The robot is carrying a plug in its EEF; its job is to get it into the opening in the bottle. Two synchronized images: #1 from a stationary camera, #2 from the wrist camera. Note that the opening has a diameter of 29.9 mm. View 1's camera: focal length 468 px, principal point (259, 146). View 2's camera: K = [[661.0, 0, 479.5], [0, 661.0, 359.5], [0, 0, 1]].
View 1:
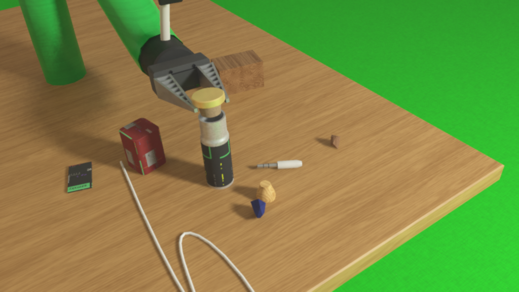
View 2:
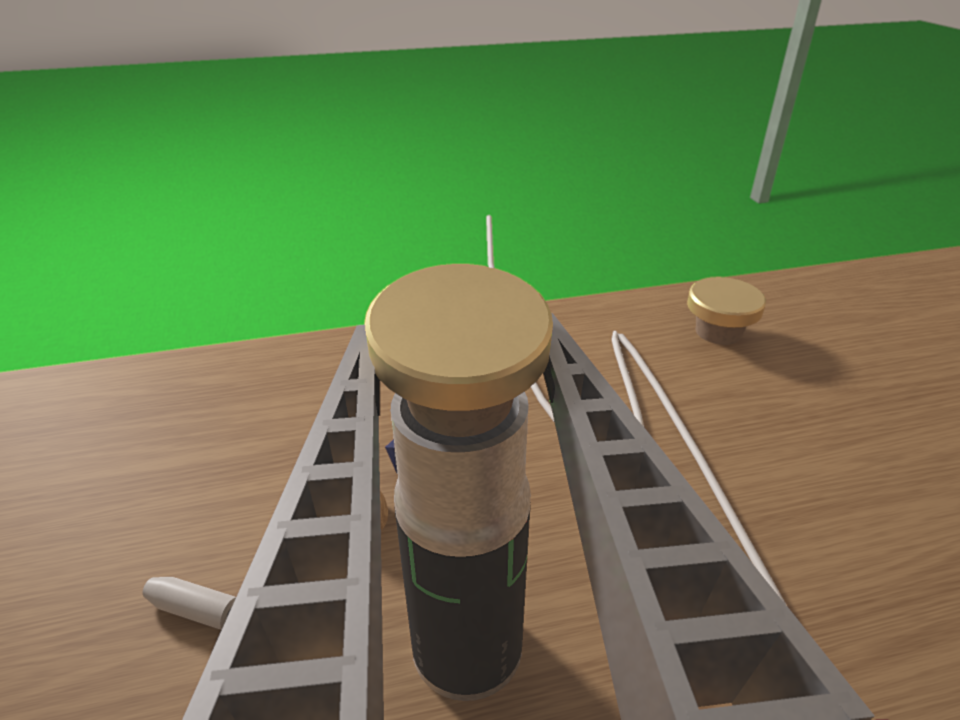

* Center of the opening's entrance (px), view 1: (211, 115)
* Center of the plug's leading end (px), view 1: (210, 112)
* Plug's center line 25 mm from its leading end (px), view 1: (207, 94)
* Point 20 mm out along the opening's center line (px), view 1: (210, 102)
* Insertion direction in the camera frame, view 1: [0.05, 0.79, 0.61]
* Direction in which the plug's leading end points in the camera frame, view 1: [0.10, 0.84, 0.53]
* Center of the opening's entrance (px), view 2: (459, 404)
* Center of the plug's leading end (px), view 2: (460, 396)
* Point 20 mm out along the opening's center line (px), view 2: (457, 338)
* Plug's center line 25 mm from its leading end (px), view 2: (459, 317)
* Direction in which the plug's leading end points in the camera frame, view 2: [-0.01, 0.74, 0.68]
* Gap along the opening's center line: 3 mm
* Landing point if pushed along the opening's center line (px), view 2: (460, 407)
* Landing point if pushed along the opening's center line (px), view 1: (211, 115)
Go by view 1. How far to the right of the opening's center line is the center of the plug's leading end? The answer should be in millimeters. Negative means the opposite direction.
-1
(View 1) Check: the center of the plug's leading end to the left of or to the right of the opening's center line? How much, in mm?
Left, 1 mm
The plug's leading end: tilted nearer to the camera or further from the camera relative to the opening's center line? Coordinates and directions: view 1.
Nearer
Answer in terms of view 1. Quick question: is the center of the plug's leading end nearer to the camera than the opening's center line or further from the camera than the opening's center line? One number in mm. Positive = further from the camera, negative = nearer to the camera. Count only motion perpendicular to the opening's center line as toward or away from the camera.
1
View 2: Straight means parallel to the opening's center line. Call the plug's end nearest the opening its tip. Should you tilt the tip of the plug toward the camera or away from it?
toward
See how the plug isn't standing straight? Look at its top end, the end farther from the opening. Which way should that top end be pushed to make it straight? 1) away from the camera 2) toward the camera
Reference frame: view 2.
1
